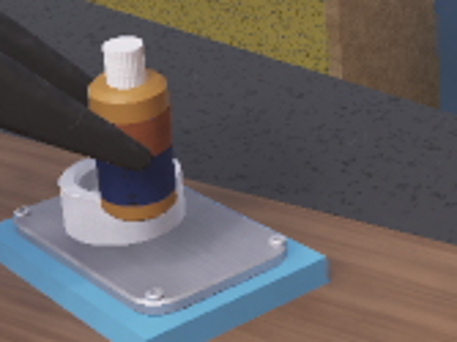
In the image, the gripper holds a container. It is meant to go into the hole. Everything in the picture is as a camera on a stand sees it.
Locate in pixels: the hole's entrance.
x=120, y=173

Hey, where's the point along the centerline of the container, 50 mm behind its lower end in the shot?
x=124, y=63

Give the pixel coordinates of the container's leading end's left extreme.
x=108, y=209

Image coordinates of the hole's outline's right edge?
x=161, y=167

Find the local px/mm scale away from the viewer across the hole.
1.1

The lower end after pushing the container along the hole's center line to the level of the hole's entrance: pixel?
x=141, y=220

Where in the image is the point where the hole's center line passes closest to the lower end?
x=118, y=159

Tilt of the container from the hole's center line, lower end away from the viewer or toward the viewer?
away

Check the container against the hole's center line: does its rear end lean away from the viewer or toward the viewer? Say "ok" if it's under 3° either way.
toward

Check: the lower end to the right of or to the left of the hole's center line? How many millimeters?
right, 5.3 mm

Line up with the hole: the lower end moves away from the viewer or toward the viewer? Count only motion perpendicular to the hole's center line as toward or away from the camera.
away

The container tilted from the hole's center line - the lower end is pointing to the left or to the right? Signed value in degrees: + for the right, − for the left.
-0.4
